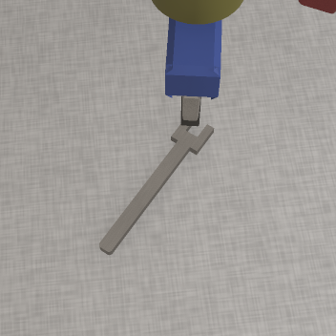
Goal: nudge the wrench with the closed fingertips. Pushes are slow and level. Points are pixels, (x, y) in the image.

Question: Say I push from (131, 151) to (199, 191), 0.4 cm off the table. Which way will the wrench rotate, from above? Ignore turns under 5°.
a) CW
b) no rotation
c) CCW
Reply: a
